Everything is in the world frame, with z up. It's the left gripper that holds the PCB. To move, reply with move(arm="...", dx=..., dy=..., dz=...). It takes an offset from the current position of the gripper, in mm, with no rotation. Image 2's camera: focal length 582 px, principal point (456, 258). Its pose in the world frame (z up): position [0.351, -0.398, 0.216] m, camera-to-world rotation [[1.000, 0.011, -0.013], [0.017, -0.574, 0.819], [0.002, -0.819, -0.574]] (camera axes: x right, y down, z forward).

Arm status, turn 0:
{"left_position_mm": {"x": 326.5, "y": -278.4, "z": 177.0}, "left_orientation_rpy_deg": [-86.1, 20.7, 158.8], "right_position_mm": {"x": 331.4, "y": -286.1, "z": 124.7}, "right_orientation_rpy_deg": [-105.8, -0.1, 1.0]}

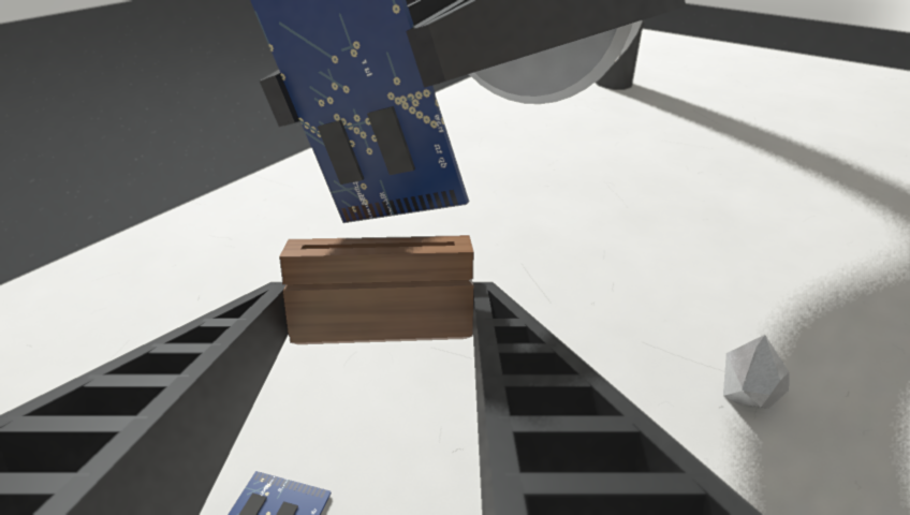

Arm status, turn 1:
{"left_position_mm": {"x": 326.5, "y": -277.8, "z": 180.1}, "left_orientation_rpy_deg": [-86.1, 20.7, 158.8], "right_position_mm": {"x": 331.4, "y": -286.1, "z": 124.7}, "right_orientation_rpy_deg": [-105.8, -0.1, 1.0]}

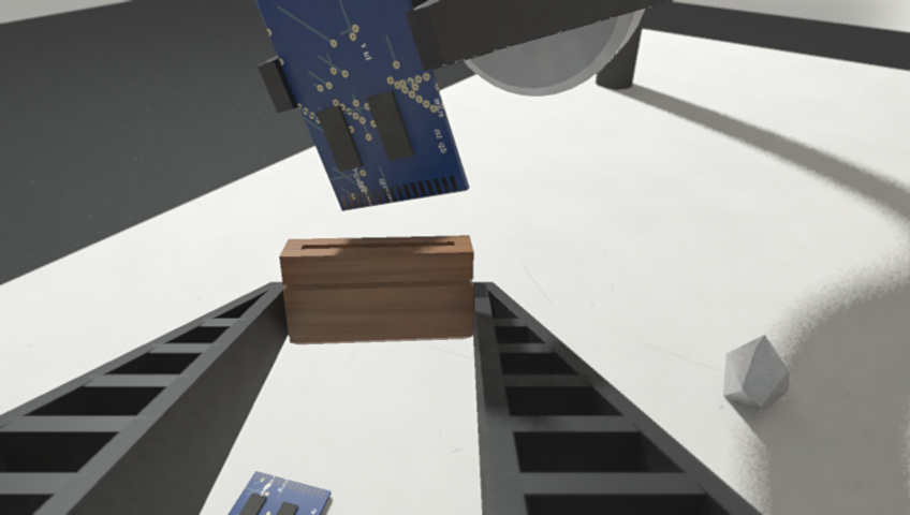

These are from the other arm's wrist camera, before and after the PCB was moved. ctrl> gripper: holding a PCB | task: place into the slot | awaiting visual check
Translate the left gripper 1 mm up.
move(arm="left", dx=0.0, dy=0.0, dz=1.0)
